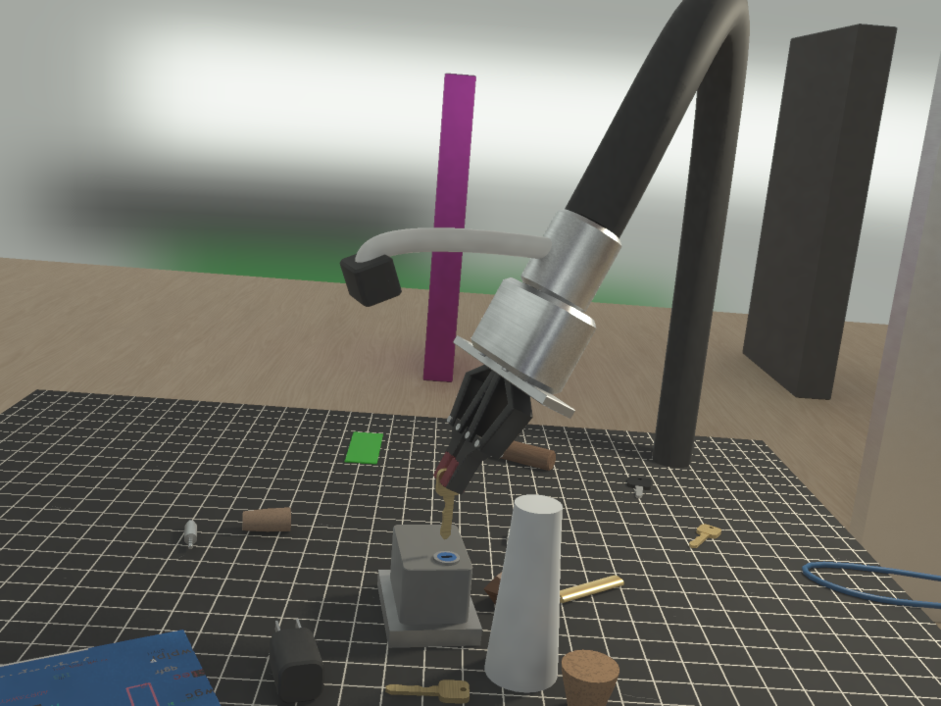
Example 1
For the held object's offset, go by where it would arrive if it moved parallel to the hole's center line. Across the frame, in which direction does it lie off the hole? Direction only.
left
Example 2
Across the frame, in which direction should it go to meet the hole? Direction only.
right
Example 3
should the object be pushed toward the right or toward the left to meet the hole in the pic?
toward the right
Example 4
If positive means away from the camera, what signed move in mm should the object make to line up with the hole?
-8 mm
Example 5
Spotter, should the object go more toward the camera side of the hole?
Yes
